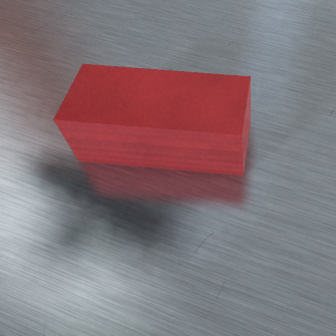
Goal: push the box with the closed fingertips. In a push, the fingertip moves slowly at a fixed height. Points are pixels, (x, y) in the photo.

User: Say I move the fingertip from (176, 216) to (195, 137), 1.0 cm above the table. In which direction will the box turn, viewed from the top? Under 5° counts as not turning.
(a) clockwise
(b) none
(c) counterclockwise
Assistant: c
